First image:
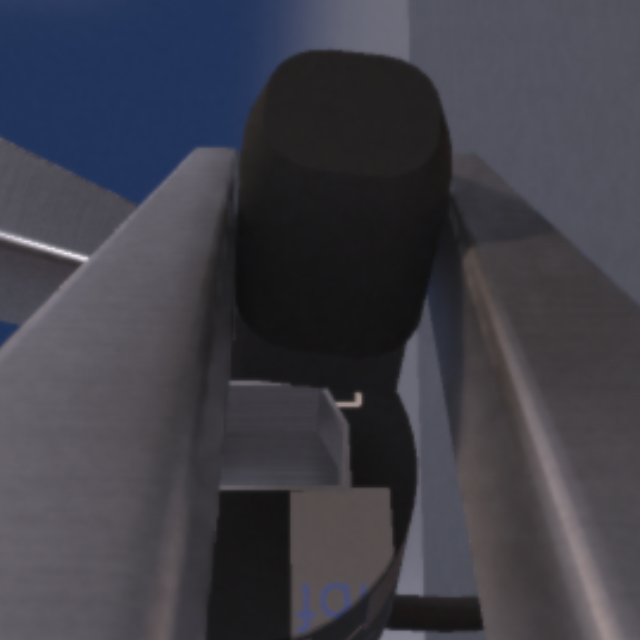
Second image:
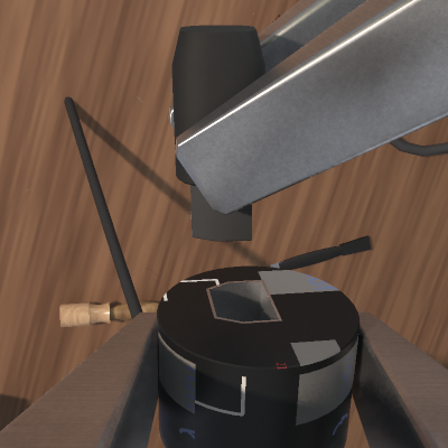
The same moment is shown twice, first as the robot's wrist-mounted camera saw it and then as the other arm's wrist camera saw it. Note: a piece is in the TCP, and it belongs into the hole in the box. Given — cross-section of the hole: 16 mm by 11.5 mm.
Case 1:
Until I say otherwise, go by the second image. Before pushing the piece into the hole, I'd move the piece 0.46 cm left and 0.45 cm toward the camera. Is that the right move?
Not yet. That move goes the wrong way. Roll the piece 7° counterclockwise, as seen from its tail end. Move the piece 0.46 cm right and 0.45 cm toward the camera. Then slide it straight in.
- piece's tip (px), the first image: (322, 340)
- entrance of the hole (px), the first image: (270, 434)
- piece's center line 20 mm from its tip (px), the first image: (336, 230)
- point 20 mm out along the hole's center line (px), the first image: (273, 345)
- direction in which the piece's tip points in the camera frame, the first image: [-0.04, 0.70, 0.71]
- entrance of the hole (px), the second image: (241, 301)
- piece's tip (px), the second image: (220, 226)
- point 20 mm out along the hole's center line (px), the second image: (244, 207)
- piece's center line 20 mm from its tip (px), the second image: (219, 127)
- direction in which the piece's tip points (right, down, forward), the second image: [0.01, 0.93, 0.36]
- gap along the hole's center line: 1.42 cm
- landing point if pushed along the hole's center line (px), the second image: (219, 290)
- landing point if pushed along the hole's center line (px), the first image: (317, 403)
